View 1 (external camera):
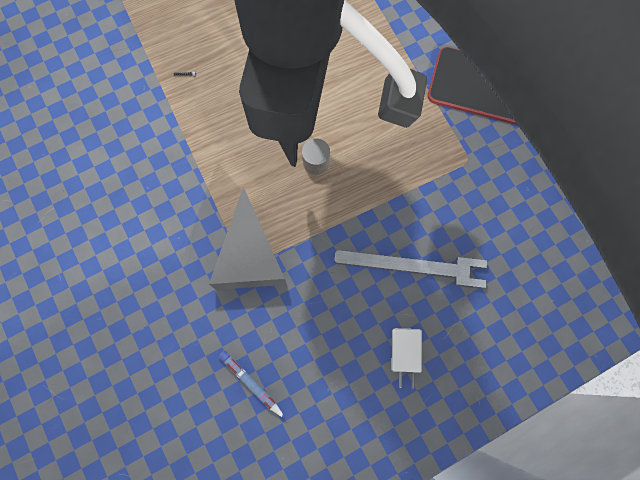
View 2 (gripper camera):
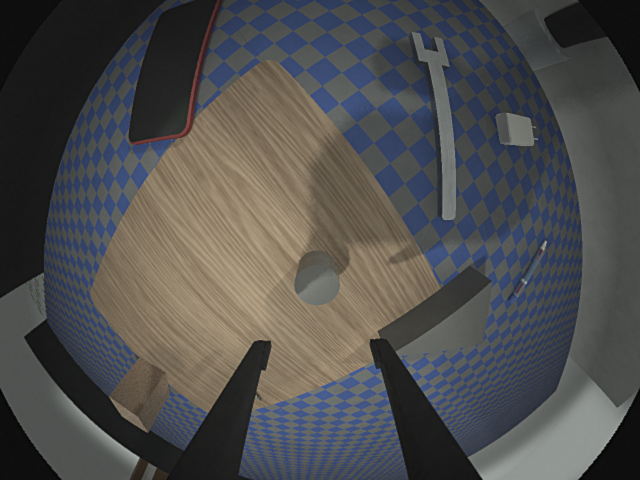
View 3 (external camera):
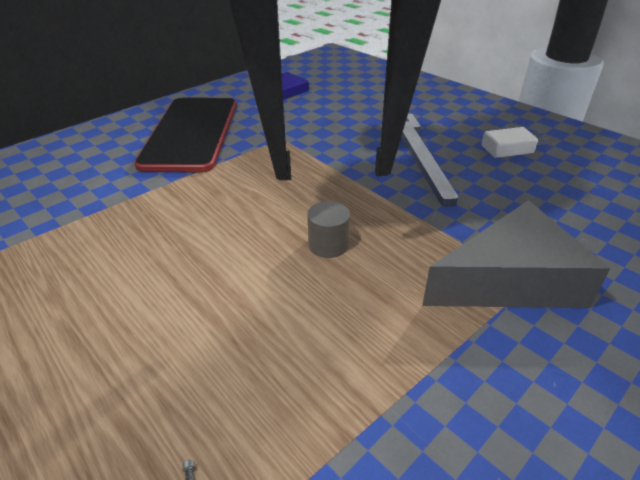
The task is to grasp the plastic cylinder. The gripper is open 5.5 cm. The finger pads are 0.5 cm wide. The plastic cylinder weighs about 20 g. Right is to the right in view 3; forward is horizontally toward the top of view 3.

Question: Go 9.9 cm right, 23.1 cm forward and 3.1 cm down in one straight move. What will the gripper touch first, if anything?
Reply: Nothing
